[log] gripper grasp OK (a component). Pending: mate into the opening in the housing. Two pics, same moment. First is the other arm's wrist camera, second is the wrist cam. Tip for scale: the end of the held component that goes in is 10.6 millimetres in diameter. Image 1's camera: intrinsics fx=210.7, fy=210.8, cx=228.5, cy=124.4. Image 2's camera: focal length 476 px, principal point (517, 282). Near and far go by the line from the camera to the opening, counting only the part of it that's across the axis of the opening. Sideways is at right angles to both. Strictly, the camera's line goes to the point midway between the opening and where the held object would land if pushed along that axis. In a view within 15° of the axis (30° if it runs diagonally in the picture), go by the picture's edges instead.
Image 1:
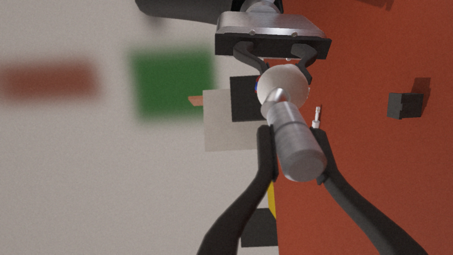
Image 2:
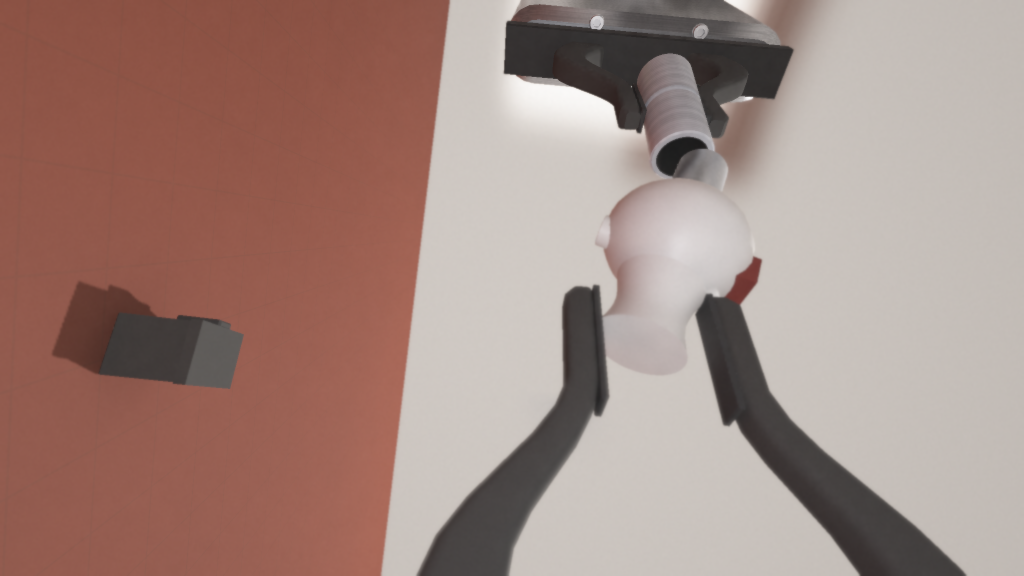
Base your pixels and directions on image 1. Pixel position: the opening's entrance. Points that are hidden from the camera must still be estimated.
(282, 115)
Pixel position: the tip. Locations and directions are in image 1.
(271, 111)
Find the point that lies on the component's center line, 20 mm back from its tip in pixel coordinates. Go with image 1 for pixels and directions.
(279, 94)
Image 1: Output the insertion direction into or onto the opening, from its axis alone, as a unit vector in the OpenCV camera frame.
[0.01, 0.55, -0.84]
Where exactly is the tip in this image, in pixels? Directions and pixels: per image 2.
(702, 168)
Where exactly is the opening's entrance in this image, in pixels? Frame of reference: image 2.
(681, 157)
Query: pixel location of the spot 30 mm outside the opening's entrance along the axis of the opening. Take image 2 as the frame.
(705, 262)
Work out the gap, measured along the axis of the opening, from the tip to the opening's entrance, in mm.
3.2
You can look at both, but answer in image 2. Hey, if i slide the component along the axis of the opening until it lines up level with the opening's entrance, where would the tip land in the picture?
(700, 159)
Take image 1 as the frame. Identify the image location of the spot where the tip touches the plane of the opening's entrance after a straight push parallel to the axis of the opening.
(273, 115)
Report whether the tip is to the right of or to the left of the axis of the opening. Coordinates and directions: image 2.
right
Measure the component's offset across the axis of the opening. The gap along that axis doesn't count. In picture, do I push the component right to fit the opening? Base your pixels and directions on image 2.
No
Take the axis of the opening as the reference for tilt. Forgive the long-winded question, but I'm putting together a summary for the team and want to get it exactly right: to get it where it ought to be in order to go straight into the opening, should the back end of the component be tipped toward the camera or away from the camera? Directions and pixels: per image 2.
Away
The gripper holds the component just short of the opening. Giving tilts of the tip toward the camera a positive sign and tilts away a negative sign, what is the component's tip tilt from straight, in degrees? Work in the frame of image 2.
-12°
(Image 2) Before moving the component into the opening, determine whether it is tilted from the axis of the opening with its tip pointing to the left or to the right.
right
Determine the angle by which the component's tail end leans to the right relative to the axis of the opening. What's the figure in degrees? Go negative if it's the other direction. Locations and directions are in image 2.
-19
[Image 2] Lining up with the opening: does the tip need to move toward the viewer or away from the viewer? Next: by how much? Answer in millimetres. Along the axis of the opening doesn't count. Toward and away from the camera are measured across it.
2.0 mm toward
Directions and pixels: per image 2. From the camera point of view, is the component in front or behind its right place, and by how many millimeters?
Behind, 2.0 mm
